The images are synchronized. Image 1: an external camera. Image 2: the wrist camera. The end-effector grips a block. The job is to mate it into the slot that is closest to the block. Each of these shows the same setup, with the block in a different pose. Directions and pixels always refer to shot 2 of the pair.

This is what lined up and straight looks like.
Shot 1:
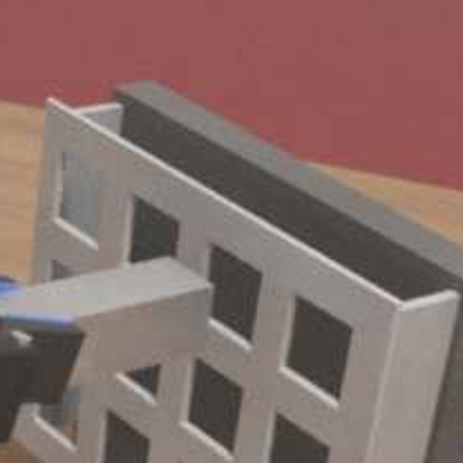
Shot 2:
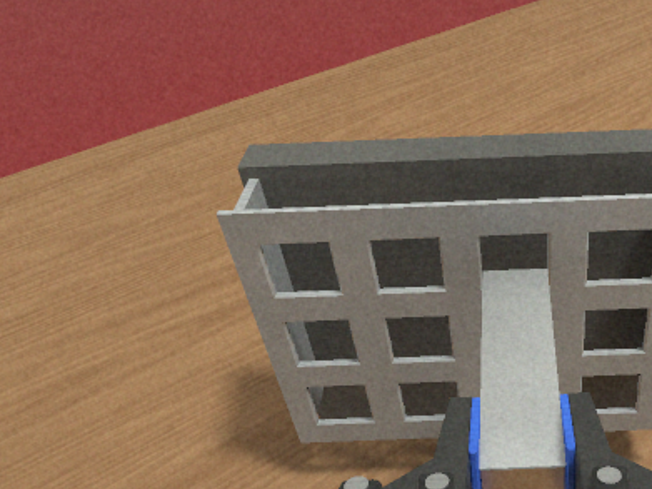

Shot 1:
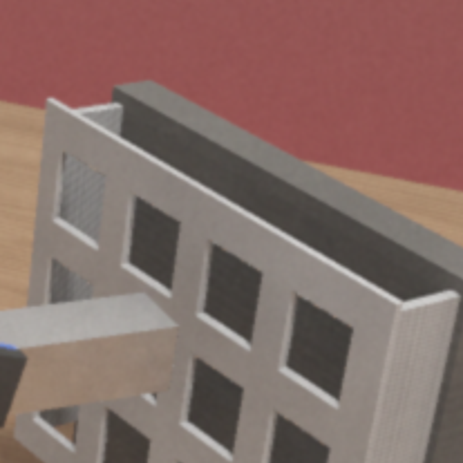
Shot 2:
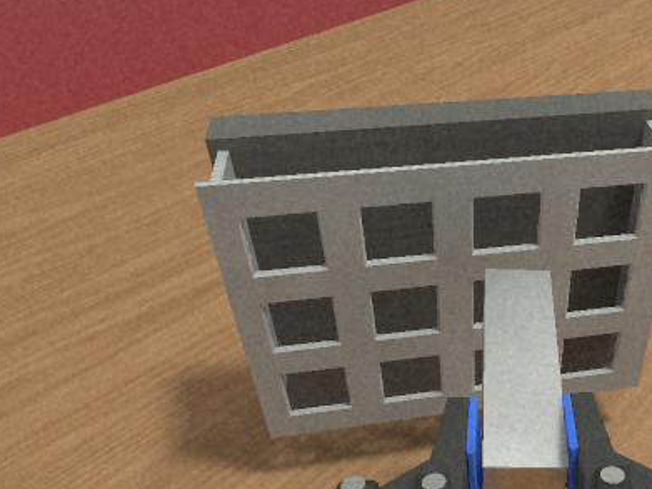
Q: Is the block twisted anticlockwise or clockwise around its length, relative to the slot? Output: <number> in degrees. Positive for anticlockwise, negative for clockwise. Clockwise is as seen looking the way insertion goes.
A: -1

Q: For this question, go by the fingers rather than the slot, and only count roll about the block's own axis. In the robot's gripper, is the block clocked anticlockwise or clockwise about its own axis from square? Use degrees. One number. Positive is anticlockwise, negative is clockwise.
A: -5

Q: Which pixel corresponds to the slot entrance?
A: (507, 224)

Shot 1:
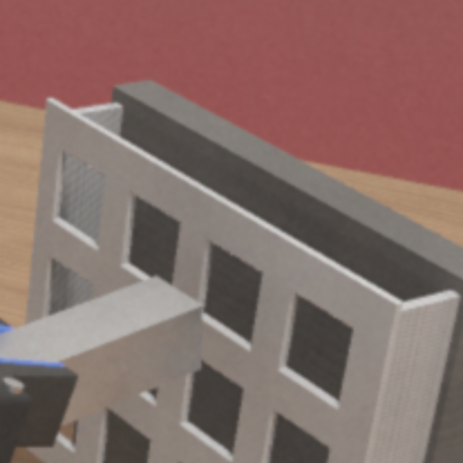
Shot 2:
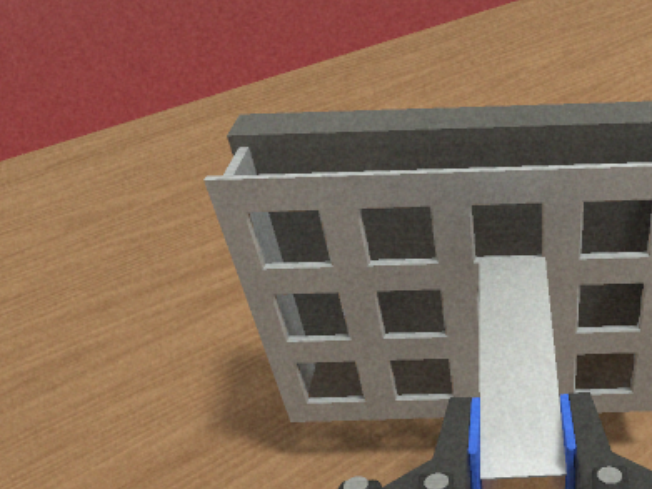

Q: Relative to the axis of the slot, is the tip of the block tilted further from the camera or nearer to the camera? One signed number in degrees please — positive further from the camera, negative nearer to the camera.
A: -7

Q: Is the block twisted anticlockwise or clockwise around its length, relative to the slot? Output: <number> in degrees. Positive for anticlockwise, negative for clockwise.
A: 0

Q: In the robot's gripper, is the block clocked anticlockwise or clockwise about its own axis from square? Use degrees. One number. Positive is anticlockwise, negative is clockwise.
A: 0

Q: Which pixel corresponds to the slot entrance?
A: (507, 233)

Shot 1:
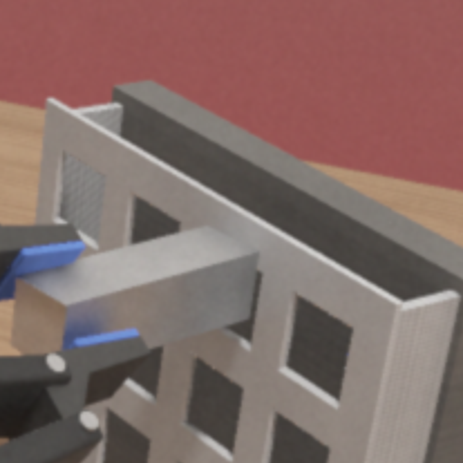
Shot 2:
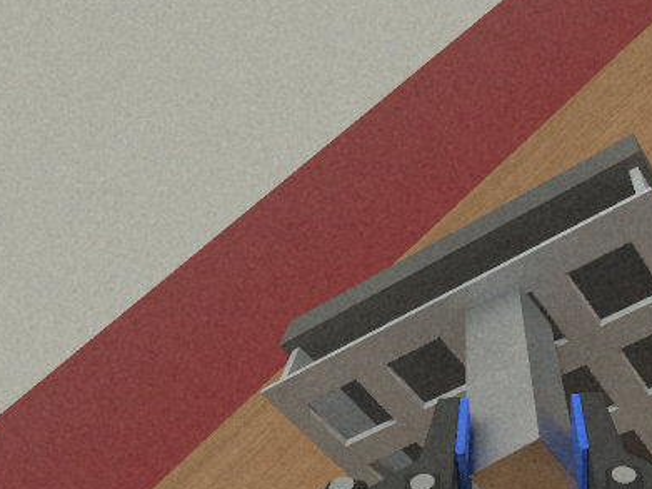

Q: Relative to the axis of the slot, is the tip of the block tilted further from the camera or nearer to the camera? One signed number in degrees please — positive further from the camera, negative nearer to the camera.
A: 4

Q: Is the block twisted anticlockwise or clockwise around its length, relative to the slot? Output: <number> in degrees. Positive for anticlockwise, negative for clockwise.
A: 1

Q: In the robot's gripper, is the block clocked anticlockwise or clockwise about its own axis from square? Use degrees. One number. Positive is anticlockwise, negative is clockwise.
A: 31

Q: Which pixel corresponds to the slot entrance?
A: (519, 331)
